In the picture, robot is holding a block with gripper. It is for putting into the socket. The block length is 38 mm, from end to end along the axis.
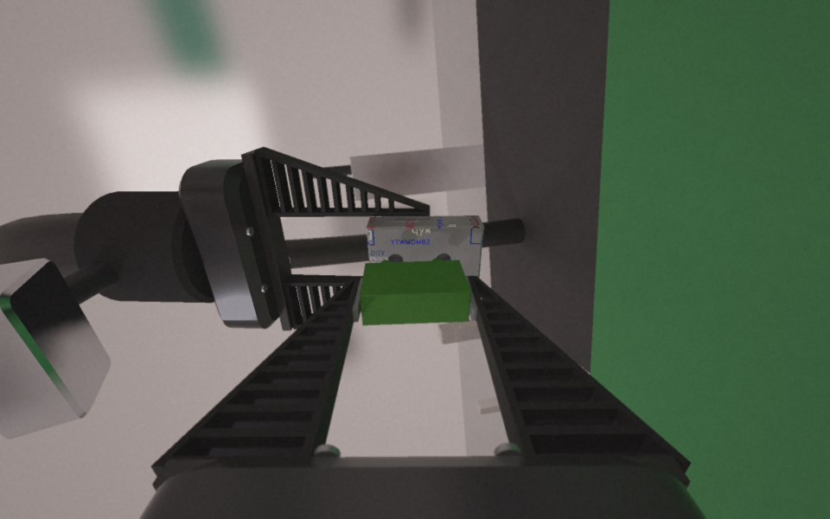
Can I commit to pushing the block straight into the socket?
Not yet. Swing the block's tail end 3 deg left, pivoting on its leading end. Move the block 4 mm right and 2 mm away from the camera. Then guide it straight in.

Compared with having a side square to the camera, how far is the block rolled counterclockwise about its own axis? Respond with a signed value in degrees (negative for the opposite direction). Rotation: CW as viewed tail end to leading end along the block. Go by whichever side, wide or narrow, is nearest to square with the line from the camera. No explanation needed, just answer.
-3

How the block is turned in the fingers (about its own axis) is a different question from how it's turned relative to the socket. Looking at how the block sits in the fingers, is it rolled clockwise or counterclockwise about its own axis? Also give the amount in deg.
0 deg
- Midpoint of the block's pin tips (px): (411, 264)
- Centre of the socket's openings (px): (419, 260)
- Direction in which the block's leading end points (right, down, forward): [-0.03, -0.45, 0.89]
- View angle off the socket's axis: 27 deg
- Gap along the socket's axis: 9 mm
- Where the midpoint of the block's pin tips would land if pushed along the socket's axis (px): (412, 256)
